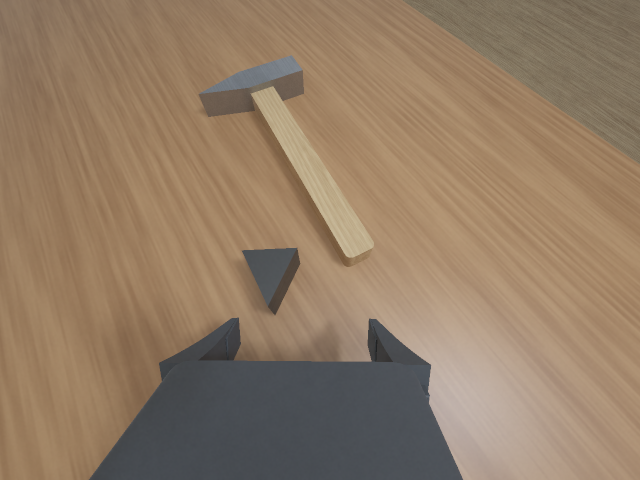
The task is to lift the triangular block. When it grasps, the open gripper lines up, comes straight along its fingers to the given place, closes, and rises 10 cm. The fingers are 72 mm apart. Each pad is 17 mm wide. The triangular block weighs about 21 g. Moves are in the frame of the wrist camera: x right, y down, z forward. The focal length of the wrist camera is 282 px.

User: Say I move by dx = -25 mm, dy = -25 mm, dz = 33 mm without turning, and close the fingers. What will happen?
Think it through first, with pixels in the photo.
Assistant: Open fingertips: (217, 279) and (323, 279)
Their height above the table: 23 mm
Way in: clear.
The fingers overlap it by 18 mm from their tips.
Width at the pads: 24 mm
Once gripped, the pads press on it about 25° from head-on.
Weight: about 21 g
Center of mass: (272, 274)
The pads can hold that.
Answer: It's held firmly, and lifts cleanly.
